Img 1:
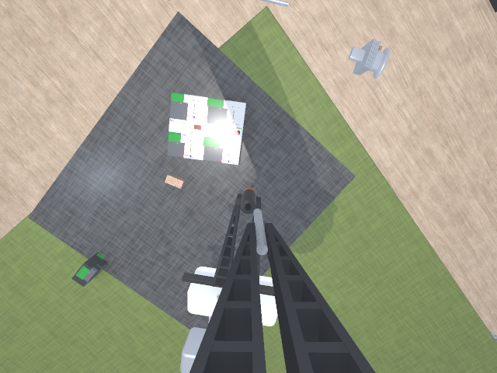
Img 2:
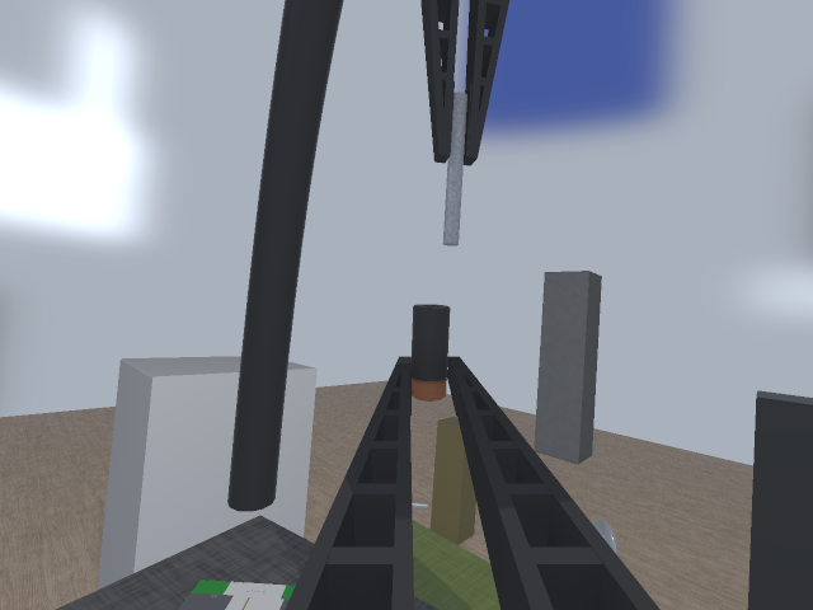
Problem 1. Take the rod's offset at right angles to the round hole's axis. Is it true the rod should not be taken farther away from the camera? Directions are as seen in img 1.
No
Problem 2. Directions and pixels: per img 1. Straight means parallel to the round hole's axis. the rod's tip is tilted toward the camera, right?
no
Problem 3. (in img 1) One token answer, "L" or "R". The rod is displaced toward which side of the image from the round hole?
R
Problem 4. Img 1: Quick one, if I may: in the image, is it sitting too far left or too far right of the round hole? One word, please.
right
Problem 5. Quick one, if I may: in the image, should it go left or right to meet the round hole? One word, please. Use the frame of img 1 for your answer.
left
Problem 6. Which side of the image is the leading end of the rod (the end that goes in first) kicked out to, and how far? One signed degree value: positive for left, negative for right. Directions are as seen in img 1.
2°
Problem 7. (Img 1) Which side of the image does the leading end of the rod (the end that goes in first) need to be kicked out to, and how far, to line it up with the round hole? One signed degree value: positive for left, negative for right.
-2°
